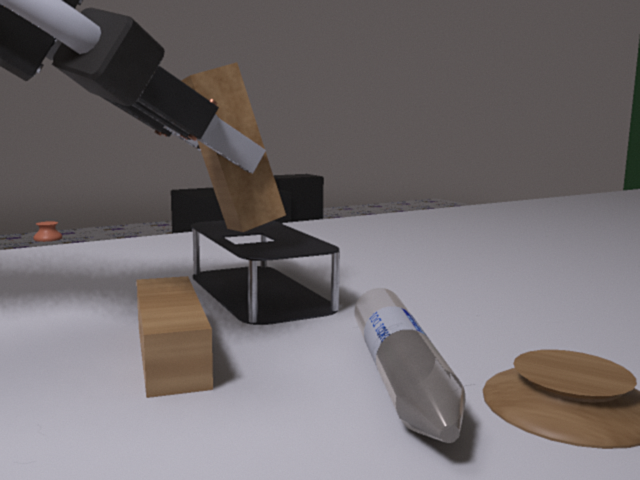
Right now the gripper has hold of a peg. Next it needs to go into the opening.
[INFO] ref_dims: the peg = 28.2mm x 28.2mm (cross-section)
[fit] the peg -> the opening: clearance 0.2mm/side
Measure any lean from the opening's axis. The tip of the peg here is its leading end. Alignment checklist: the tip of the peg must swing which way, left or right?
left
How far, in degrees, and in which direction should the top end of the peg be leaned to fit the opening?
18° to the right
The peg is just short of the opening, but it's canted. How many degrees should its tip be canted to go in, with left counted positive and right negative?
+18°
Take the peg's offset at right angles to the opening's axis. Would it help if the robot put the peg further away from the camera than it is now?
Yes
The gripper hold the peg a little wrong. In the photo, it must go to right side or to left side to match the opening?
Left side
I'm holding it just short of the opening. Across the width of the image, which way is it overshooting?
To the right.
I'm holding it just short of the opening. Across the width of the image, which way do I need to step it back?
To the left.
